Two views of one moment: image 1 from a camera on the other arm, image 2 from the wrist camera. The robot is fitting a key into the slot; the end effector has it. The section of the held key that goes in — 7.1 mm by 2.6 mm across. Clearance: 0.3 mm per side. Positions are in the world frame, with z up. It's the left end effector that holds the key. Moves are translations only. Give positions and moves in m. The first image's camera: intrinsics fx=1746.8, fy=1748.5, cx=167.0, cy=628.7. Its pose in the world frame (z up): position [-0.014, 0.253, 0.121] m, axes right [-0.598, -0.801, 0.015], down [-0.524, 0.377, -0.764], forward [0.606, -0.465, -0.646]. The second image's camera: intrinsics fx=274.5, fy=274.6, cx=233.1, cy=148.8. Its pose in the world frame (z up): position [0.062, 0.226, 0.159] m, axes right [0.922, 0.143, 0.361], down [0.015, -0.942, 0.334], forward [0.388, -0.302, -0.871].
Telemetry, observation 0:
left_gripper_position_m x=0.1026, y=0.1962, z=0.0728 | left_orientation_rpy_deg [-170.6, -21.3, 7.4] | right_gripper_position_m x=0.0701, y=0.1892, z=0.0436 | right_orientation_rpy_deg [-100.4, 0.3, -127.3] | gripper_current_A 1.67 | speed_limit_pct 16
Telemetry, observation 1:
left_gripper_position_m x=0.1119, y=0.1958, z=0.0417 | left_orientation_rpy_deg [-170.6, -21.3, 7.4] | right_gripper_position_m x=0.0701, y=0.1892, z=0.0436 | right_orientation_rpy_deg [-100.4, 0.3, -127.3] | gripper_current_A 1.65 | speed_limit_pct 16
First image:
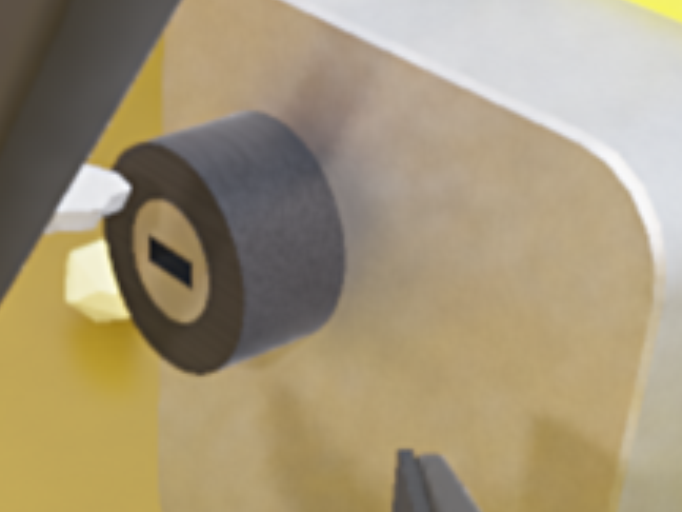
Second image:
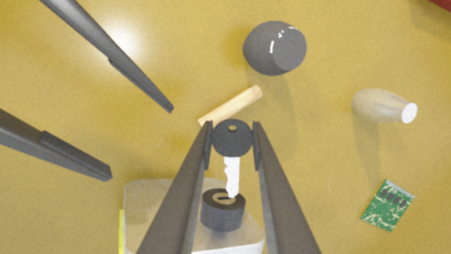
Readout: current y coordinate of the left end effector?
0.1958 m
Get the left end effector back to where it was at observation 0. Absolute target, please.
x=0.1026, y=0.1962, z=0.0728
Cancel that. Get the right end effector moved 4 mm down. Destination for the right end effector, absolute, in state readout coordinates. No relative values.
x=0.0701, y=0.1892, z=0.0396
